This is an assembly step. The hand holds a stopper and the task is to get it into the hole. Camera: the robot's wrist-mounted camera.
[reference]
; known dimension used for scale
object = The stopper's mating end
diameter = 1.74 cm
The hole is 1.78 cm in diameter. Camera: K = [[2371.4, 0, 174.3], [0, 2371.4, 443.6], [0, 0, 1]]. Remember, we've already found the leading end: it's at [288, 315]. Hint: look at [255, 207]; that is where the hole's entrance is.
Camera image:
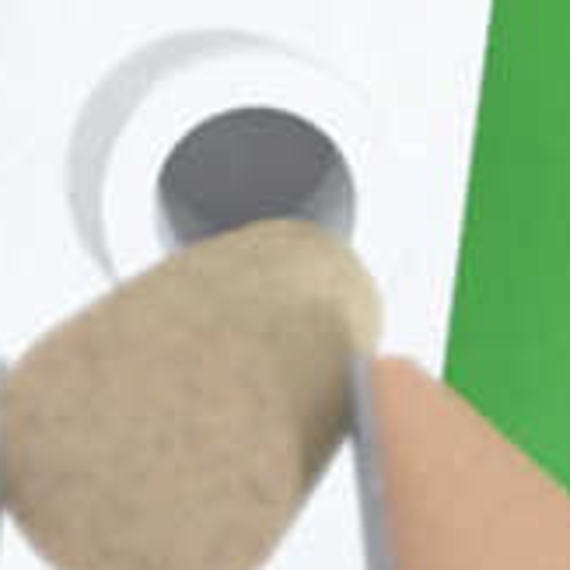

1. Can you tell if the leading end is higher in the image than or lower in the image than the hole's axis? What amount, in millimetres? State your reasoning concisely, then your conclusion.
Leading end at [288, 315], hole at [255, 207]
Gap along the axis ≈ 40.9 mm
Pushed straight in, it lands at [267, 197]
Its miss has a component of 10.7 px up in the image
Scale that way ≈ 11.49 px/mm
Offset = 10.7 / 11.49 = 0.9 mm
Answer: Higher, 0.9 mm

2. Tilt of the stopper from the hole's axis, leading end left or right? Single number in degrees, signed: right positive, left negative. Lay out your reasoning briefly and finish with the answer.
Leading end at [288, 315]
30 mm back along its center line: [158, 445]
If it were straight, that would be at [312, 445]
The difference has a component of 153.7 px left
At about 17.41 px/mm, that's 153.7 / 17.41 = 8.8 mm
Its rear end leans asin(8.8 / 30) = 17° that way, so its leading end points right
Answer: 17

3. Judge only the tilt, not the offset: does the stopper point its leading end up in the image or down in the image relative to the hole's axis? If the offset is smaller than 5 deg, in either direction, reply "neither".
neither

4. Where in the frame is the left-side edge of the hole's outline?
[151, 207]

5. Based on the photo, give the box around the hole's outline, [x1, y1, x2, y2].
[151, 104, 358, 308]

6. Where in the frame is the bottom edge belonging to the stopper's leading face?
[287, 408]

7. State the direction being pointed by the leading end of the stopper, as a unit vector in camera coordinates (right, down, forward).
[0.29, -0.30, 0.91]

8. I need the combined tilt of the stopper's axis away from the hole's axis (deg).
17 deg
